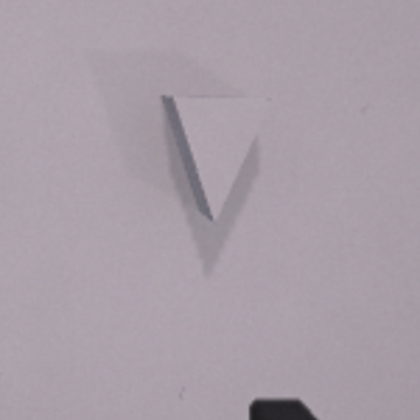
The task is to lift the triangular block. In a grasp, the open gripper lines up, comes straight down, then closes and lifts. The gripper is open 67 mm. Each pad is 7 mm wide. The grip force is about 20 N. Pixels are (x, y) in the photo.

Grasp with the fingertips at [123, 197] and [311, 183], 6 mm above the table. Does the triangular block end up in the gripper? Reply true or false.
true
